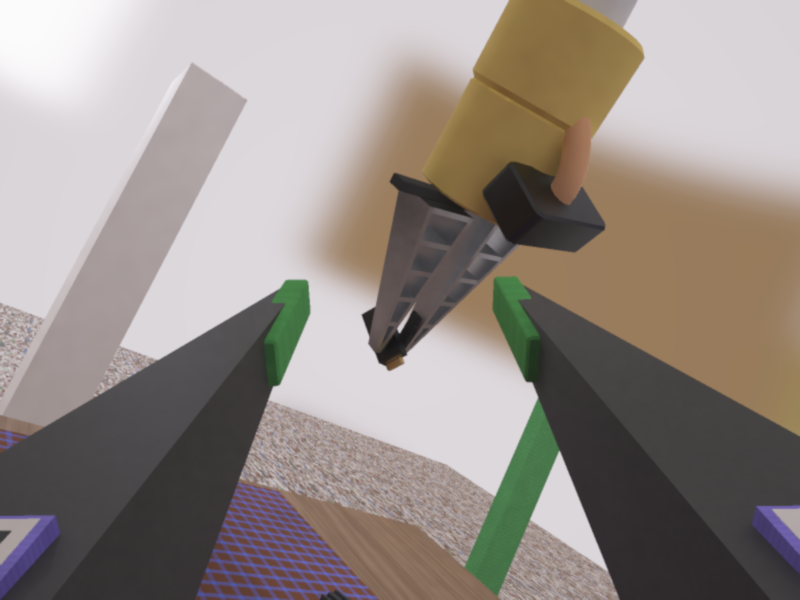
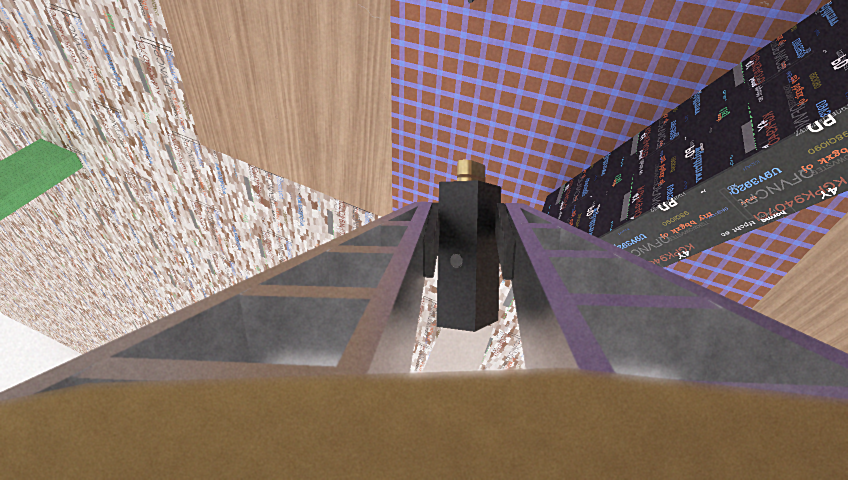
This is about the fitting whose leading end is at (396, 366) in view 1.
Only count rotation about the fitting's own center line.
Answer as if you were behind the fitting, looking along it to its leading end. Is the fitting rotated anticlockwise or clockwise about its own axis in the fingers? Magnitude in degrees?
Anticlockwise, 24°
